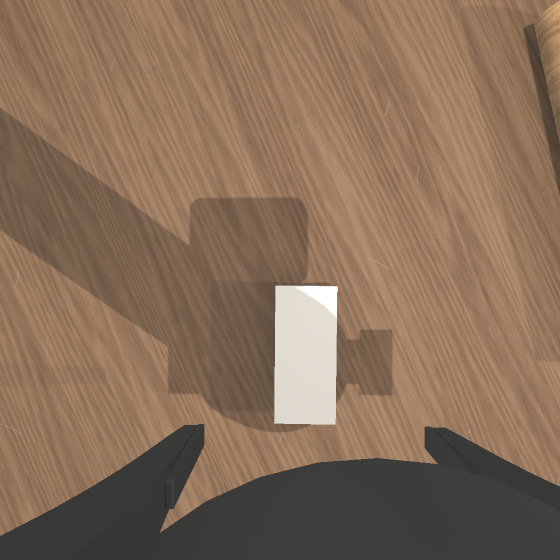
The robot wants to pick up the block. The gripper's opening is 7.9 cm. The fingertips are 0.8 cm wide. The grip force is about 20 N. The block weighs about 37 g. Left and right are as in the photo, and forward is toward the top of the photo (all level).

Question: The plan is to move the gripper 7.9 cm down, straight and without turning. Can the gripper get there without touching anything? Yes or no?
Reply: No

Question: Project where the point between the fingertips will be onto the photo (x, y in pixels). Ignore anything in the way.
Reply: (301, 368)

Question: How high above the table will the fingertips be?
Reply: -1.1 cm

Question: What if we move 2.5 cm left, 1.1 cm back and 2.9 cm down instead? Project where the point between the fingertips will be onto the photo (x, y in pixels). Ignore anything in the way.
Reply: (253, 424)

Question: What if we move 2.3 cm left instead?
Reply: (250, 434)

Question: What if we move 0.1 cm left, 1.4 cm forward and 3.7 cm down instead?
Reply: (304, 366)

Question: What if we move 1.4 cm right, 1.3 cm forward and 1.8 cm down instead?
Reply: (342, 382)

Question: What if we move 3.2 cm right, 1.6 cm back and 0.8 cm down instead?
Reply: (395, 464)

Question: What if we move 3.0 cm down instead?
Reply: (307, 401)
